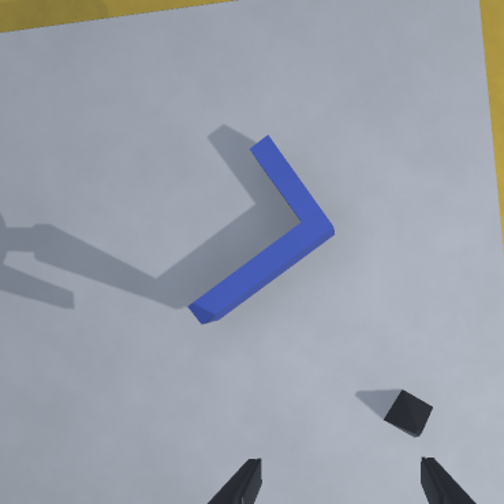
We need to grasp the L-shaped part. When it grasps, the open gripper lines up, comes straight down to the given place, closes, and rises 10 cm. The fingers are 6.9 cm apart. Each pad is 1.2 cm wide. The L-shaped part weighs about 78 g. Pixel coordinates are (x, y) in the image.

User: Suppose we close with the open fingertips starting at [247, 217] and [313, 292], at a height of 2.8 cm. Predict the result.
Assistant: It's held firmly, and lifts cleanly.
